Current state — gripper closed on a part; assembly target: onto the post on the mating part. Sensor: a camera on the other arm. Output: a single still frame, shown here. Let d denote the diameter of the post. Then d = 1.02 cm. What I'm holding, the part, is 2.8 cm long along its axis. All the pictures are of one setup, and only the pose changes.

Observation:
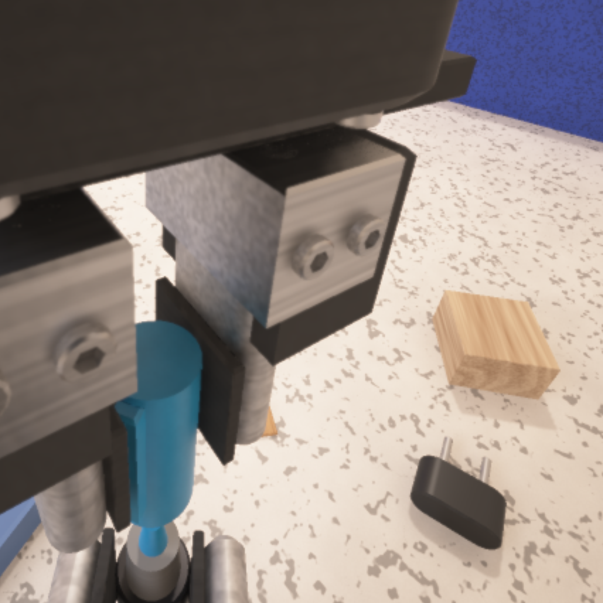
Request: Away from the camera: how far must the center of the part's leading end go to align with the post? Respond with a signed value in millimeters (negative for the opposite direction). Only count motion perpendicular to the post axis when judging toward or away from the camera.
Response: 0.0
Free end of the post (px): [153, 521]
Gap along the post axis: 11.0 mm

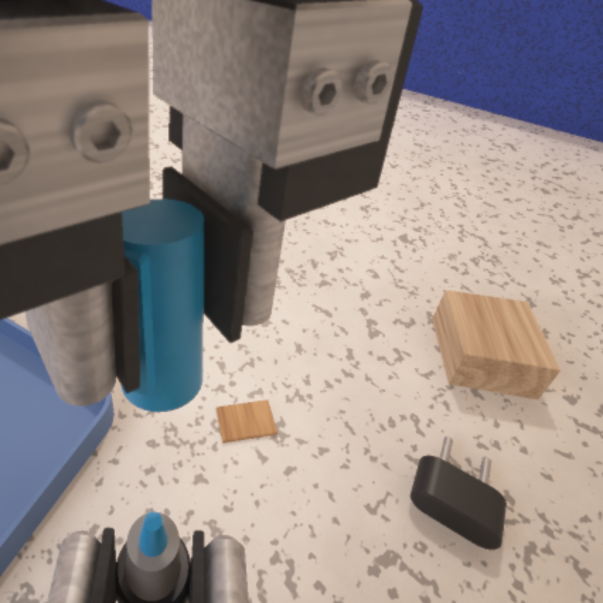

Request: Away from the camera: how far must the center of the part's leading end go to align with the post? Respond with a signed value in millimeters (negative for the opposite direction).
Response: -7.7
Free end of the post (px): [153, 521]
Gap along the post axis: 25.7 mm

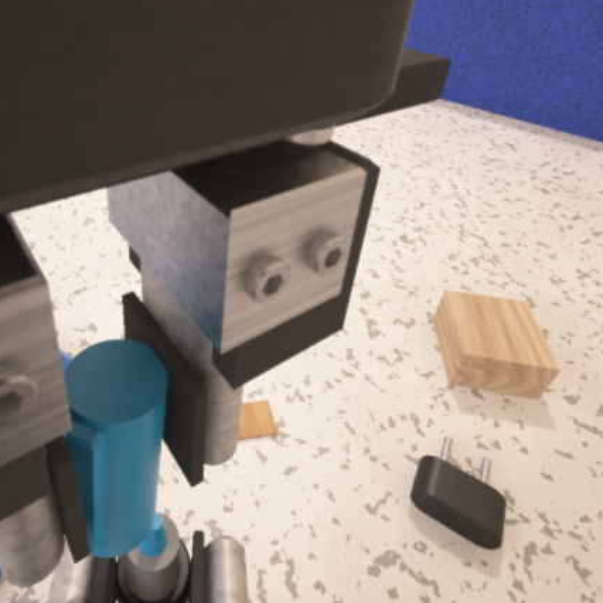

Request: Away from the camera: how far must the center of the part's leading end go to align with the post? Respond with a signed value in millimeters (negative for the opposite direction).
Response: 2.7
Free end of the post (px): [153, 521]
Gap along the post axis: 10.3 mm
